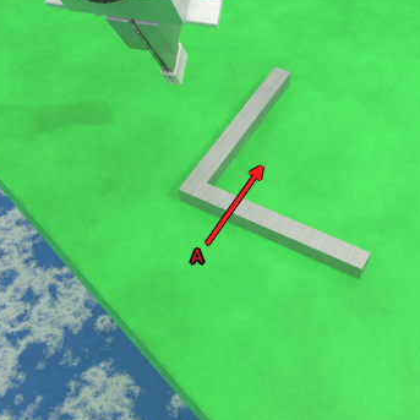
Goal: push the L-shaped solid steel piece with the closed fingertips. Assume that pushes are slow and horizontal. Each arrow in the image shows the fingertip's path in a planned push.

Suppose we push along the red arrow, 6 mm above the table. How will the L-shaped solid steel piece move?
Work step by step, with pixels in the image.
The push goes from (207, 243) to (260, 167).
In the image, it goes mostly up.
The center of mass is at (256, 173).
The push's line passes through the center of mass.
Pushing up, through the center of mass, slides it with almost no turn.
Answer: It slides along with almost no turn.
